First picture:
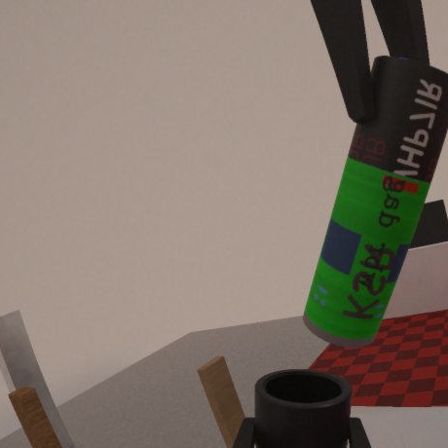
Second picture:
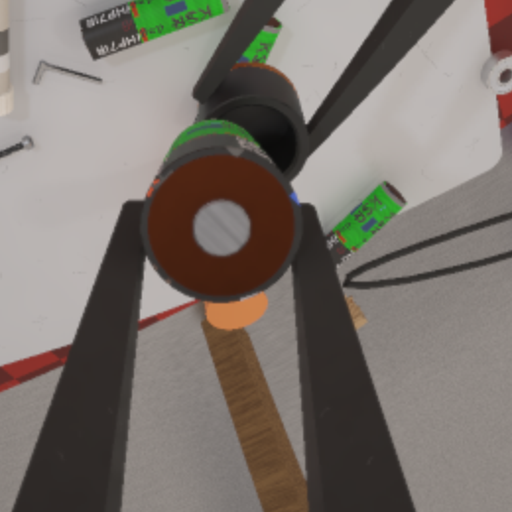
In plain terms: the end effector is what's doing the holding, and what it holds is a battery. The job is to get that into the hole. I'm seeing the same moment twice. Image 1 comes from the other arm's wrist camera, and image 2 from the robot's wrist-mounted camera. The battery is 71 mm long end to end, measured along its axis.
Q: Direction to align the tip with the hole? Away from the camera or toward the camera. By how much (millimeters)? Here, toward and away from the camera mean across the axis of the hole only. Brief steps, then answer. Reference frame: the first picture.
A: The first picture: tip at (338, 326), hole at (303, 385)
The second picture: tip at (214, 166), hole at (252, 147)
Let g be the gap along the axis, d the offset away from the first picture's camera, and s the offset to the right in the first picture
s ≈ 9.1 mm
In the first picture it looks 16.7 mm out along the axis: 0.92 g + 0.39 d - 0.02 s = 16.7
In the second picture it looks -8.7 mm across the axis (right is positive): -0.74 d - 0.67 s = -8.7
Solving: g = 16.9 mm, d = 3.5 mm
So: Toward, 3.5 mm
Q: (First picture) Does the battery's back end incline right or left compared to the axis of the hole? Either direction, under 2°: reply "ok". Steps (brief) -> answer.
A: Tip at (338, 326)
50 mm back along its center line: (395, 148)
If it were straight, that would be at (346, 145)
The difference has a component of 43.8 px right
At about 3.91 px/mm, that's 43.8 / 3.91 = 11.2 mm
Its back end leans asin(11.2 / 50) = 13° that way, so its tip points left
So: Right
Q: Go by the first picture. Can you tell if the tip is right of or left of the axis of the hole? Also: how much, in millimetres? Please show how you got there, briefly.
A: Tip at (338, 326), hole at (303, 385)
Gap along the axis ≈ 16.8 mm
Pushed straight in, it lands at (335, 382)
Its miss has a component of 31.8 px right
Scale that way ≈ 3.5 px/mm
Offset = 31.8 / 3.5 = 9.1 mm
So: Right, 9.1 mm
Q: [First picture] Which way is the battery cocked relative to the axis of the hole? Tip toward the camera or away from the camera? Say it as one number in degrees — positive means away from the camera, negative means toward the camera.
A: +16
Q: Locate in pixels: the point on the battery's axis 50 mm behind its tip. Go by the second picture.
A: (218, 202)
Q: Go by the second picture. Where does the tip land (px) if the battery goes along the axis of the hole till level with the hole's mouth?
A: (214, 134)
